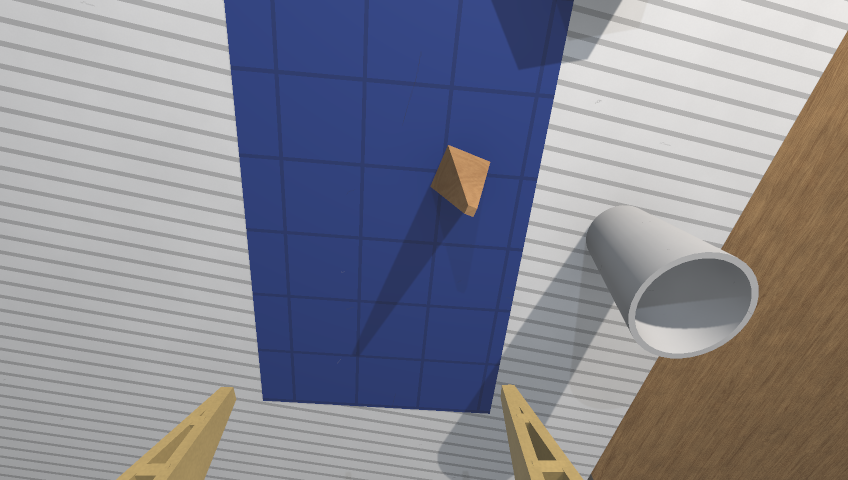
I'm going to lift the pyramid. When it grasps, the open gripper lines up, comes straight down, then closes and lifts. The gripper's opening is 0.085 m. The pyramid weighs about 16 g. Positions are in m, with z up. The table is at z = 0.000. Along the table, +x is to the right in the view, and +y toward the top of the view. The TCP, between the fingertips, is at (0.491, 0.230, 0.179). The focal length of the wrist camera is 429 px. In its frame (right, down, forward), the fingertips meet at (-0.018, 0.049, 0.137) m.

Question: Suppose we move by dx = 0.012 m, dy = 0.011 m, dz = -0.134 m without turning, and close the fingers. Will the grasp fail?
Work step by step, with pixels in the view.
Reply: Open fingertips: (339, 210) and (483, 209)
Their height above the table: 0.046 m
Way in: clear.
The fingers overlap it by 0.014 m from their tips.
They only catch its edge, so the first finger pushes it aside.
Answer: Yes

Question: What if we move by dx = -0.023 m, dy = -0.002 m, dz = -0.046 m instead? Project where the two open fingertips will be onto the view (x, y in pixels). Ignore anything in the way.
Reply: (223, 315) and (427, 313)

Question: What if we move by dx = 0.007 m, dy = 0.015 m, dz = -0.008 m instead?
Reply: (258, 338) and (521, 336)

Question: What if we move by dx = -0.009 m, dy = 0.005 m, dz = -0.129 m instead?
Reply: (303, 222) and (448, 221)

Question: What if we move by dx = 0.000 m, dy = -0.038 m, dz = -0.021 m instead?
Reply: (273, 424) and (484, 423)

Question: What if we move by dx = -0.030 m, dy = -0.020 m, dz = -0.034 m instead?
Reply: (202, 366) and (409, 365)

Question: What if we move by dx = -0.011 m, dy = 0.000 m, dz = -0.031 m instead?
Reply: (238, 332) and (458, 330)

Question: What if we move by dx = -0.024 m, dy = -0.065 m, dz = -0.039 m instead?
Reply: (241, 436) and (424, 434)

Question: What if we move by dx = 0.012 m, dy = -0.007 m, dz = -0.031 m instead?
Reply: (300, 347) and (517, 345)
